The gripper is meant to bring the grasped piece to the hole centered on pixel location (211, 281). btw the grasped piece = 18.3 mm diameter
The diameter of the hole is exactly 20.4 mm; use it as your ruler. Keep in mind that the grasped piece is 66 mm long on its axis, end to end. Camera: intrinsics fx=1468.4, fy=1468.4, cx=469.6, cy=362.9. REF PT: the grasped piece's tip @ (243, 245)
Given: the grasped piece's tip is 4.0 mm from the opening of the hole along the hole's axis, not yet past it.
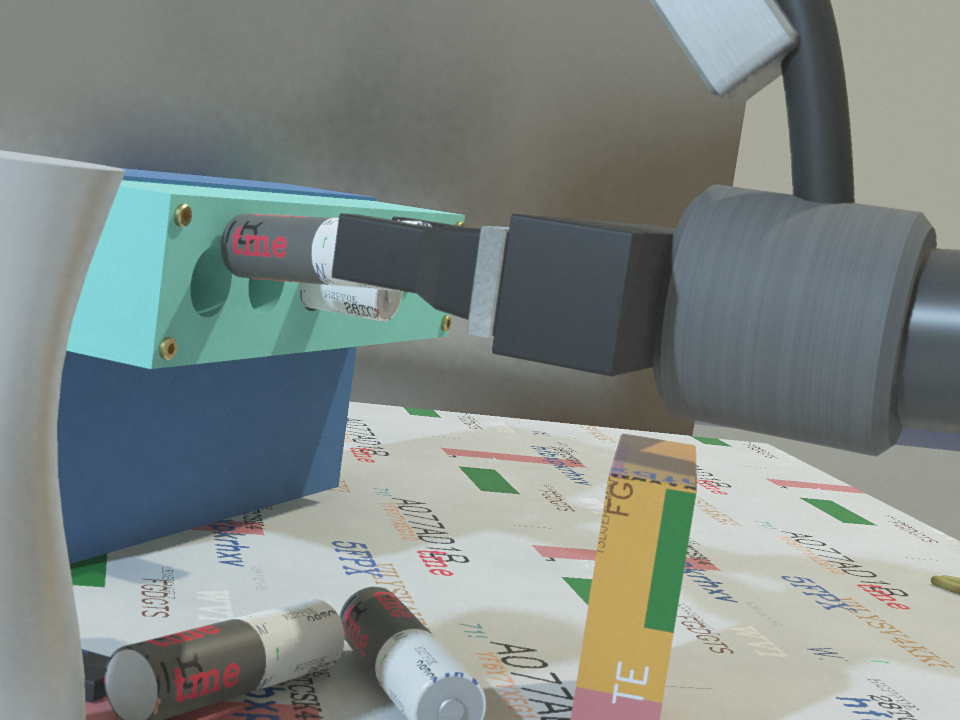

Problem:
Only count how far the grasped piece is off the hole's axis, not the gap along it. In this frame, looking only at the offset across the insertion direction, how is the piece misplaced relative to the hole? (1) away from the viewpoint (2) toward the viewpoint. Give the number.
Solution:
1
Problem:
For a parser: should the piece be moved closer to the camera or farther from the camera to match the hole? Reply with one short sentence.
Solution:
It should be moved closer to the camera.
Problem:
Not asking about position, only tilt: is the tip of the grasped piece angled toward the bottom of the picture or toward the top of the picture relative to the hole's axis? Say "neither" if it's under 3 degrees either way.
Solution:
Down
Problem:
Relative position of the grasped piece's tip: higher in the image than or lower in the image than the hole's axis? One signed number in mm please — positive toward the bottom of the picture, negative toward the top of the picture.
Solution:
-11.7
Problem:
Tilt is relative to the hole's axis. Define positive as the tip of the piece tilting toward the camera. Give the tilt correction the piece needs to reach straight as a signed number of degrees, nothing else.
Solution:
13
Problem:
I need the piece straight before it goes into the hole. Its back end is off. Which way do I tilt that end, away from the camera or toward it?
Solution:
Away from the camera.
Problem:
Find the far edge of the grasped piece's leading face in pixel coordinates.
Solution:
(265, 249)
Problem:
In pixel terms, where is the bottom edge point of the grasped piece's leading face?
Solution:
(239, 277)
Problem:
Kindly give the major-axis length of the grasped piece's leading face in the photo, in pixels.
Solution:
64
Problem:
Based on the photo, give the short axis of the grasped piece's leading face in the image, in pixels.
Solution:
46
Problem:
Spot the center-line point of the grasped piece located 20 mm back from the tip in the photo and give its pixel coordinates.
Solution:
(294, 249)
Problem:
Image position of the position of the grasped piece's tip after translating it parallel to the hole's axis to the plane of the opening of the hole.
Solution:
(231, 243)
